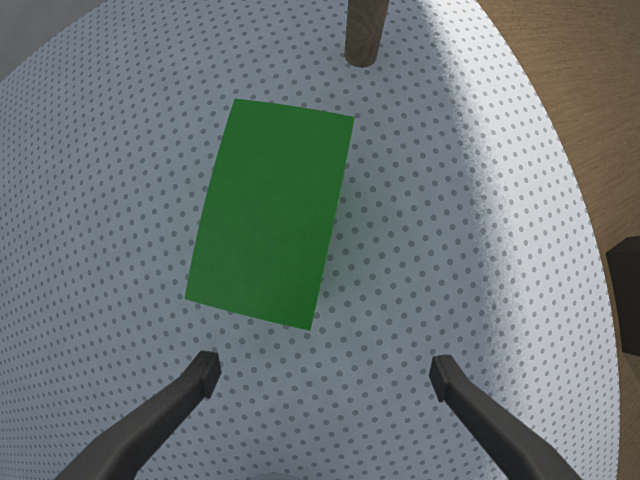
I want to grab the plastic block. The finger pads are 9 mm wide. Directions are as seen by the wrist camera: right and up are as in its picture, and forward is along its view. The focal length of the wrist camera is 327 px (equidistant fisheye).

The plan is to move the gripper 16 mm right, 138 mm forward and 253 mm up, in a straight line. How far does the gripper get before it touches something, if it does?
About 93 mm

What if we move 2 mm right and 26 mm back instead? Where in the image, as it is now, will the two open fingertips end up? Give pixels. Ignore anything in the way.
(202, 393) and (463, 395)

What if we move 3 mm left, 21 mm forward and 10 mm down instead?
(228, 365) and (405, 369)

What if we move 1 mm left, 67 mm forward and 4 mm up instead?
(253, 312) and (389, 315)

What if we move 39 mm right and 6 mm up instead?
(328, 349) and (521, 339)
